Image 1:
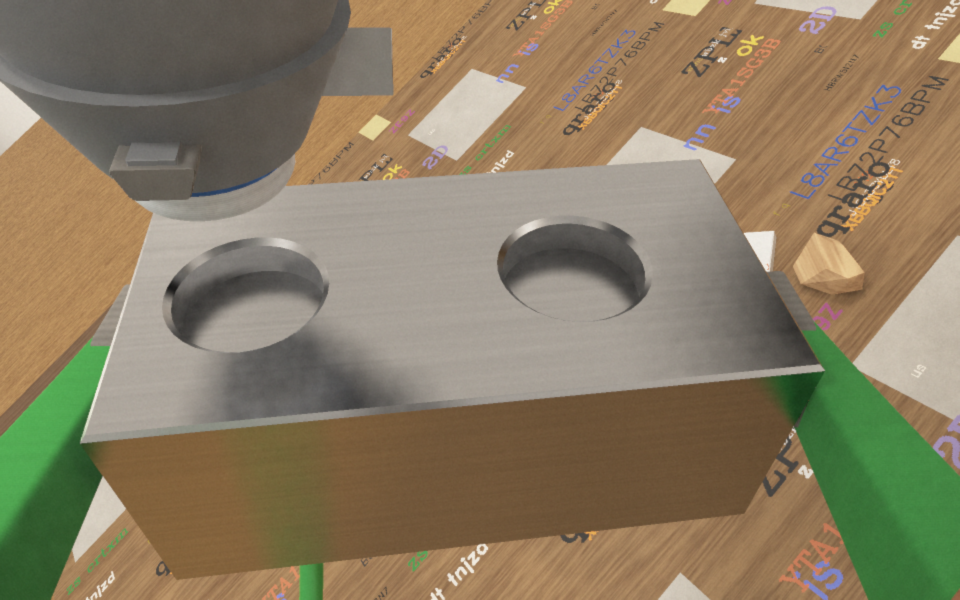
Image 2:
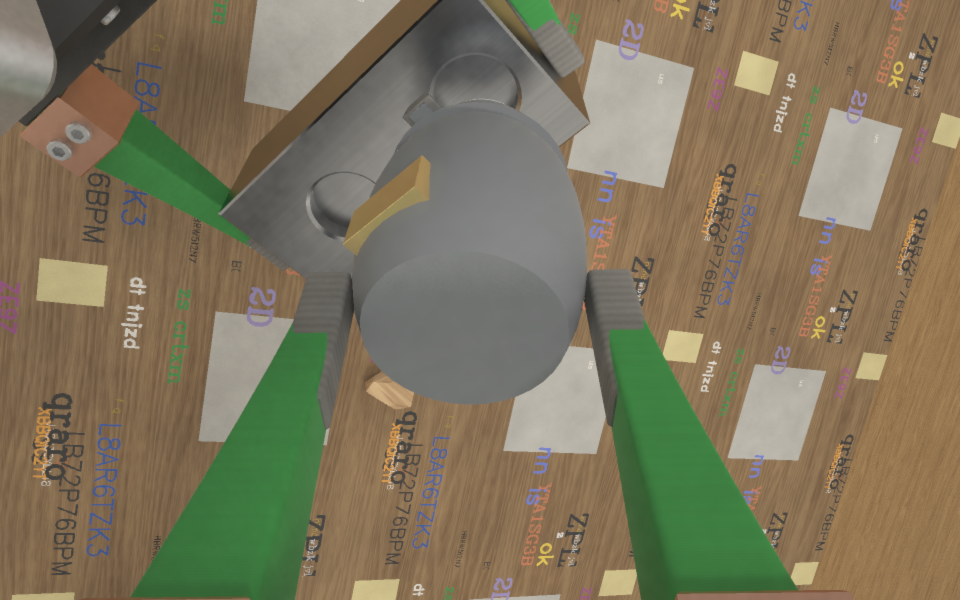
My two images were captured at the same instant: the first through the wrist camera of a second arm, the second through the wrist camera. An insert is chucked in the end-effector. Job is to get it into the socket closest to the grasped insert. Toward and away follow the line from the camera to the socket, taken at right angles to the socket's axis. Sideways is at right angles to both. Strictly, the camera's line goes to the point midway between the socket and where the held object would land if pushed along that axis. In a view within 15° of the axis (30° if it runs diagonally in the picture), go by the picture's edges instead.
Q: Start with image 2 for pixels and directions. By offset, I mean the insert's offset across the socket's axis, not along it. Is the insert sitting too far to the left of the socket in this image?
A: No
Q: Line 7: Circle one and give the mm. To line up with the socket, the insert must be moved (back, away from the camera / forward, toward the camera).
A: Forward, toward the camera, 2 mm
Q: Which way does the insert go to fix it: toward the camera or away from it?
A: Toward the camera, 2 mm.
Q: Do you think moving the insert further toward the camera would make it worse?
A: No
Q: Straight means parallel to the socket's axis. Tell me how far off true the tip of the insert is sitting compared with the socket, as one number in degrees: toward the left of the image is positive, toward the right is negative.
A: -3°
